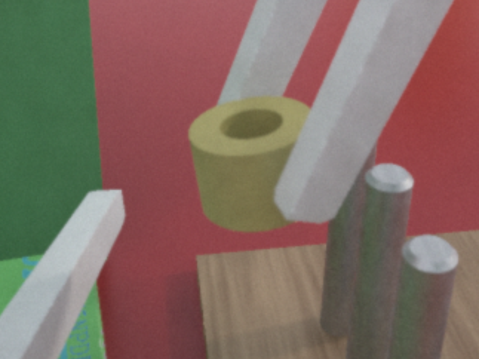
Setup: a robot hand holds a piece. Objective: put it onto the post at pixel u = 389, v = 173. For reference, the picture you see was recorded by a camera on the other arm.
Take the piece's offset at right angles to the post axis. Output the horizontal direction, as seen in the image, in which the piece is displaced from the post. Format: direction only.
left
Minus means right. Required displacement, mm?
-17.5 mm
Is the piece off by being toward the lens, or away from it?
Toward the lens, 17.9 mm.
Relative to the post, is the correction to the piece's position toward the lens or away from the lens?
Away from the lens
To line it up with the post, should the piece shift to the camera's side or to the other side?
the other side
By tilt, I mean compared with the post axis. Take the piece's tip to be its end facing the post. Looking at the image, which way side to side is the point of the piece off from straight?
Right
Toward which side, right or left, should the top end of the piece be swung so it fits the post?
right
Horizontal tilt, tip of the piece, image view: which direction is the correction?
Left
